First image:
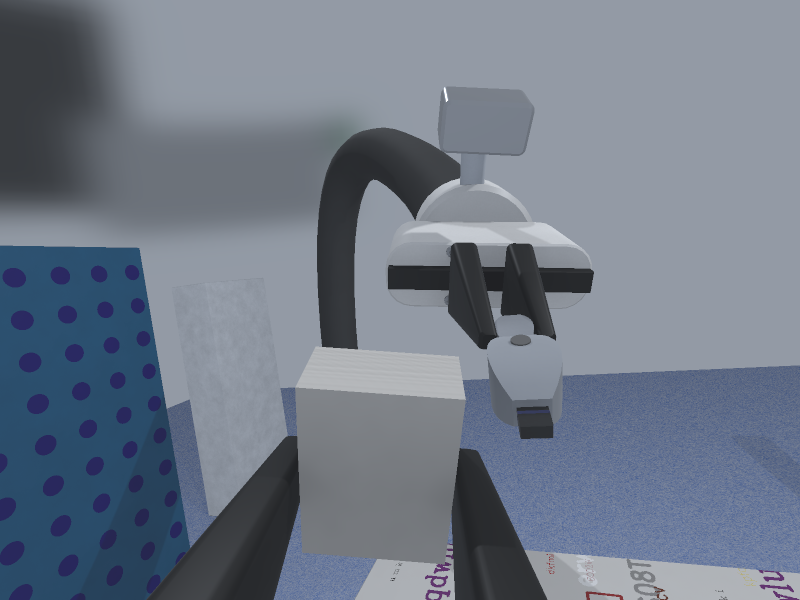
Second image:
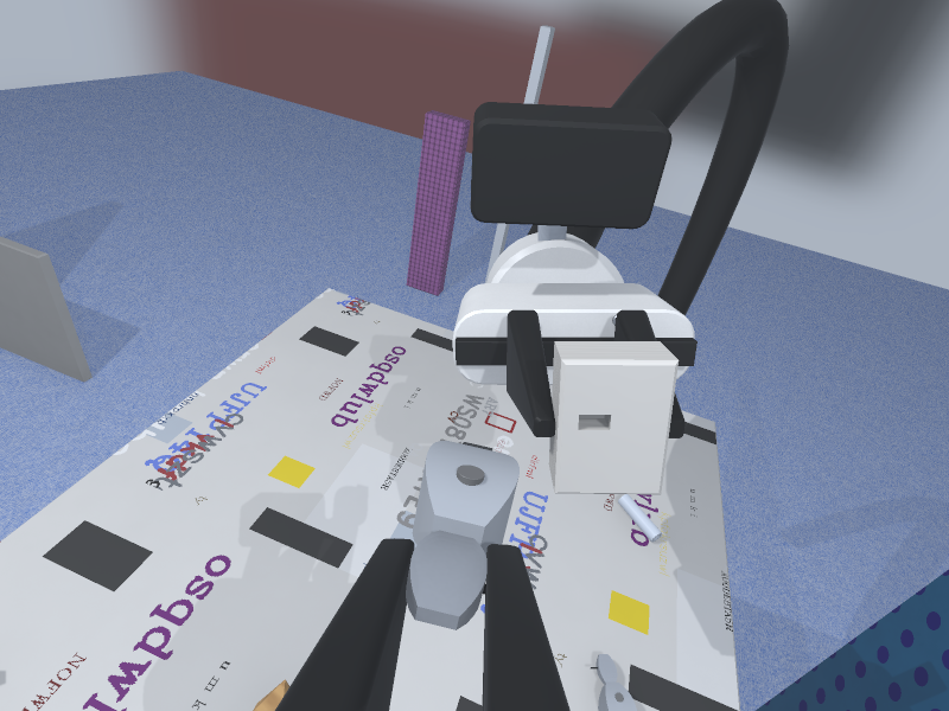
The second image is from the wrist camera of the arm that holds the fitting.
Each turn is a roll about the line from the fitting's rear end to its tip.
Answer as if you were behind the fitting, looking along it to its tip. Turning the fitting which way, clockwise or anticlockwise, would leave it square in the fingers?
anticlockwise

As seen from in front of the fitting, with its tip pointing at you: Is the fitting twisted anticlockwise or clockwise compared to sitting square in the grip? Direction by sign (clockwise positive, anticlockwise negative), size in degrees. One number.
-9

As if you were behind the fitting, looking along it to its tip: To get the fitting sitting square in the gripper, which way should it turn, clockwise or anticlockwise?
anticlockwise
